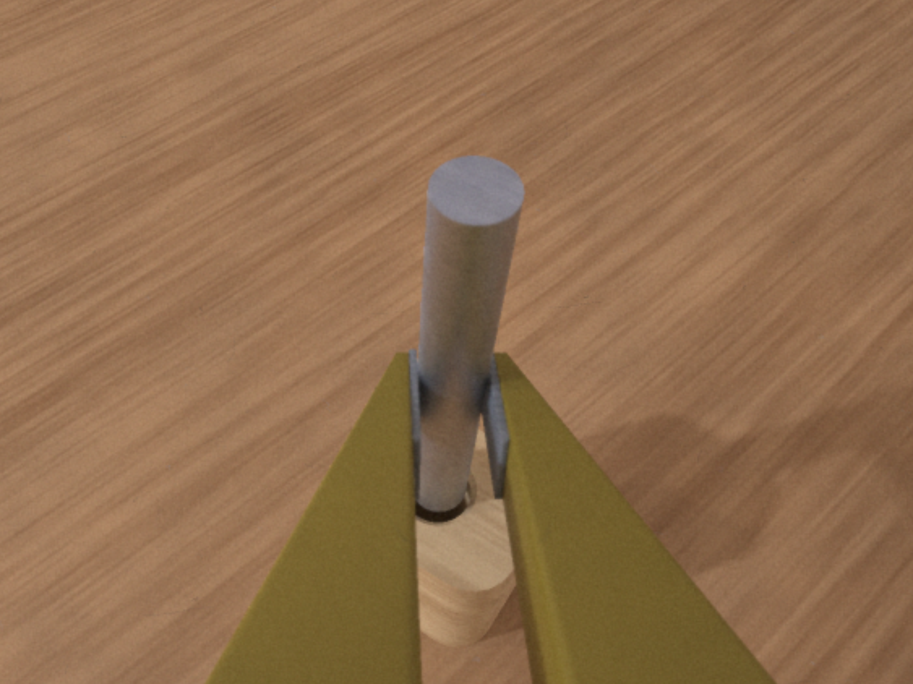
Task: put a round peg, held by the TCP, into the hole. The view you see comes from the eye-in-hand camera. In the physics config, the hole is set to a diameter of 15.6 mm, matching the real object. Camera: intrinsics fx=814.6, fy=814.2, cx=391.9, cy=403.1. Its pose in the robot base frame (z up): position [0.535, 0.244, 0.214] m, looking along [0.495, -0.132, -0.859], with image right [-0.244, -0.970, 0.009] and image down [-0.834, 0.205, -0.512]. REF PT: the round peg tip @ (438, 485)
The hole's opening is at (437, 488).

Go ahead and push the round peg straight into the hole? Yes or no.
Yes. It's lined up and straight, so guide it straight in.

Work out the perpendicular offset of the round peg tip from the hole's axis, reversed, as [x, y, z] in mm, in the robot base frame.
[0.0, 0.2, 0.0]

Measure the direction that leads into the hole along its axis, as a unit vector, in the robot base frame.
[0.00, 0.00, -1.00]

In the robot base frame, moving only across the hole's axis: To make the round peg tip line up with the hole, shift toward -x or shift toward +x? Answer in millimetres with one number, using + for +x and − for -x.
0.0

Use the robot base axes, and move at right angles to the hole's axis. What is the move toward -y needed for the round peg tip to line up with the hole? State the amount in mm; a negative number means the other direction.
-0.2
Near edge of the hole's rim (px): (433, 520)
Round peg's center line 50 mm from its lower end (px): (454, 362)
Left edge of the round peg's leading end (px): (410, 482)
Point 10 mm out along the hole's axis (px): (439, 469)
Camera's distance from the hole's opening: 18.6 cm
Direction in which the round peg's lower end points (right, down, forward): [-0.01, 0.51, 0.86]
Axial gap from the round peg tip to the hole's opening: 1.4 mm
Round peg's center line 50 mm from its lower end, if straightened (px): (455, 362)
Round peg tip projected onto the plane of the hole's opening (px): (438, 488)
